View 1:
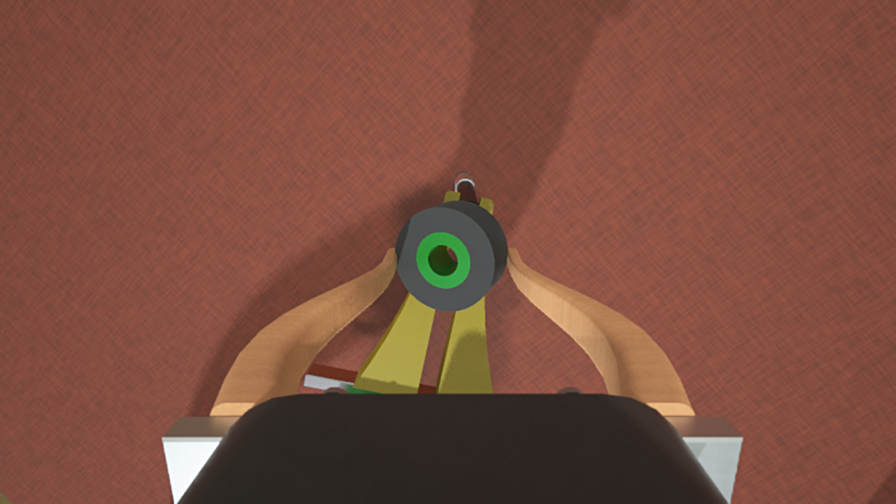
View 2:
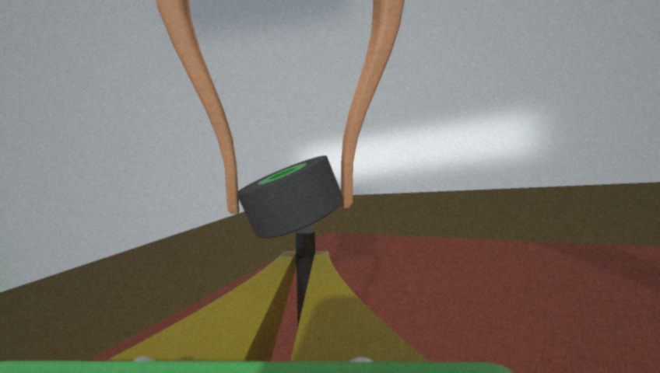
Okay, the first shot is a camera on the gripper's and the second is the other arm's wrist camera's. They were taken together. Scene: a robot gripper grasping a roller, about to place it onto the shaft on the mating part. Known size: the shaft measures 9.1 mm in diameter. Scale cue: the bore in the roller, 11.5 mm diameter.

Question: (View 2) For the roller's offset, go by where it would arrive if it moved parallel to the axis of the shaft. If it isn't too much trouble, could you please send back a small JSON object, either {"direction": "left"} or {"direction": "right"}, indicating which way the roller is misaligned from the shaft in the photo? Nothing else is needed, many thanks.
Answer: {"direction": "left"}

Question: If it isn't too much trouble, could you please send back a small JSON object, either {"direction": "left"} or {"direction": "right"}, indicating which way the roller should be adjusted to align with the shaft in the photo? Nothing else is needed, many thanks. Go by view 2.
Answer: {"direction": "right"}

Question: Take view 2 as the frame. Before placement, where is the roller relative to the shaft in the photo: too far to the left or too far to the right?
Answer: It's too far to the left.

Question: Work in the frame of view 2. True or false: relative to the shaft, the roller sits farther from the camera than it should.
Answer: False

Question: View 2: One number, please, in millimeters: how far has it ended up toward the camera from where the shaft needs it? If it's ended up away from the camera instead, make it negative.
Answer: +12.8 mm

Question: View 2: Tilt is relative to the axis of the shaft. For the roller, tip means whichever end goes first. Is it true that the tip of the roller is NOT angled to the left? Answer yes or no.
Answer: yes

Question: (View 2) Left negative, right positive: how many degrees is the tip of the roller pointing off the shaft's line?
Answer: 21.3°

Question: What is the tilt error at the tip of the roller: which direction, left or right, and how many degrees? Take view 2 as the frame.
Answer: Right, 21.3°
